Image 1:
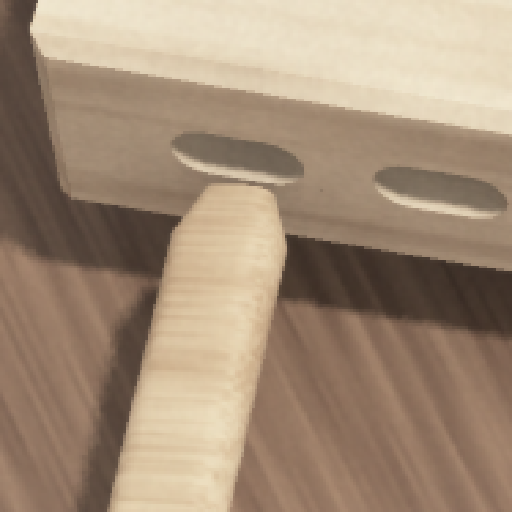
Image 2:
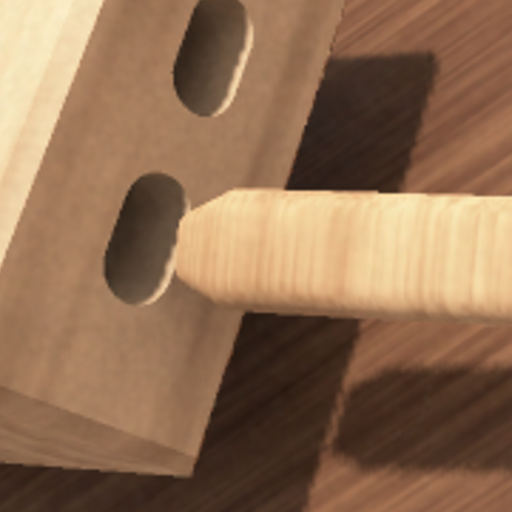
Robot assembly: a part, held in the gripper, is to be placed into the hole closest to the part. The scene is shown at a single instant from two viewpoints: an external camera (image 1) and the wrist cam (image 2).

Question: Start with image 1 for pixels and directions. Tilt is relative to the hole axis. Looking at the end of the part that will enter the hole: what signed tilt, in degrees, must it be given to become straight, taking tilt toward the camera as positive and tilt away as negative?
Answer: -6°
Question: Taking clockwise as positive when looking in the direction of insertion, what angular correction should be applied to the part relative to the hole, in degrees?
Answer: 16°
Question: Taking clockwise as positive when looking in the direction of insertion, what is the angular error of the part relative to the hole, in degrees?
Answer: -16°
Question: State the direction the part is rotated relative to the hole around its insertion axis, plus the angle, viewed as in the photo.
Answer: counterclockwise, 16°
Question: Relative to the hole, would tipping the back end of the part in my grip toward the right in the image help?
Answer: No
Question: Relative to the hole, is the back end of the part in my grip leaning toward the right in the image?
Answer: Yes
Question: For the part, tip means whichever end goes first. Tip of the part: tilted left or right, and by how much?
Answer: Left by 2°
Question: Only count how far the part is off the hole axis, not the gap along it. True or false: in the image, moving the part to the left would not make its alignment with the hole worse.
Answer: True
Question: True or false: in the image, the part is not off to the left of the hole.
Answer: True
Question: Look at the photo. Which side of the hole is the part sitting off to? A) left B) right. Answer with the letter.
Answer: B
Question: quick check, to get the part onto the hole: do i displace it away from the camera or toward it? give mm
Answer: toward the camera, 2 mm
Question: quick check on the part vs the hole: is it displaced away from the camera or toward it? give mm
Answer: away from the camera, 2 mm
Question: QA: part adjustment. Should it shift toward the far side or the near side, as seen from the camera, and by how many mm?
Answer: Near side, 2 mm
